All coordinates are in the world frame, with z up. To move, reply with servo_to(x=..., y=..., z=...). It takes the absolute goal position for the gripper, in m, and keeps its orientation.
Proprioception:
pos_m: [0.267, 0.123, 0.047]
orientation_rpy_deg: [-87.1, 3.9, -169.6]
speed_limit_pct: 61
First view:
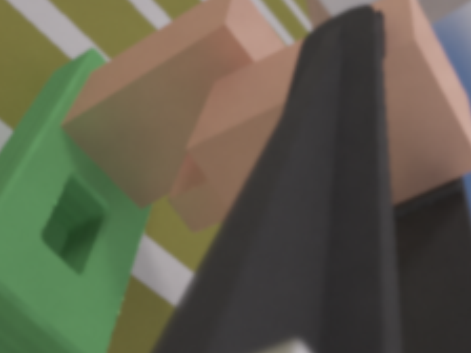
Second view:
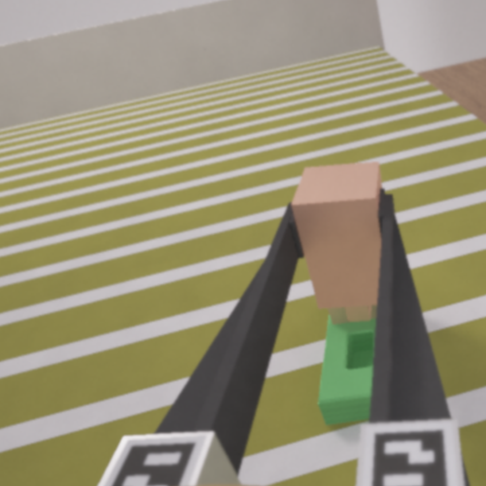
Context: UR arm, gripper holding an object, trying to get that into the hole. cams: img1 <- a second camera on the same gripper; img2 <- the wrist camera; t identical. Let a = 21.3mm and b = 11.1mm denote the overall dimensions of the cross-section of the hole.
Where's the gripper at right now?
[0.267, 0.123, 0.047]

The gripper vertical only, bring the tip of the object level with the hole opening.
servo_to(x=0.267, y=0.123, z=0.024)
